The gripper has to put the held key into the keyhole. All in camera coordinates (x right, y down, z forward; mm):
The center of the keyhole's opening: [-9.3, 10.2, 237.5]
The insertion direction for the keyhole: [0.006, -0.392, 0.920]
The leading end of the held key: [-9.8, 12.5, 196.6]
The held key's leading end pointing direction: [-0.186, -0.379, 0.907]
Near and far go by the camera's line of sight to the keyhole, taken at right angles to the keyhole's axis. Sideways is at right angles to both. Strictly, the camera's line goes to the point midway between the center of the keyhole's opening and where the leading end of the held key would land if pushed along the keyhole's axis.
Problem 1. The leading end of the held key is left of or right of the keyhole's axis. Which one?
left
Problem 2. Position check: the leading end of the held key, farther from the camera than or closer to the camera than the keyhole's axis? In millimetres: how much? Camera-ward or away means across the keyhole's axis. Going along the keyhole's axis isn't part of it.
13.8 mm closer
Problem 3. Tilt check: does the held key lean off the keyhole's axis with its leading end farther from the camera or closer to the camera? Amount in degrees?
2° farther
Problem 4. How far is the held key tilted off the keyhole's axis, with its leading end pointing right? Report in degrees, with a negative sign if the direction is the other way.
-11
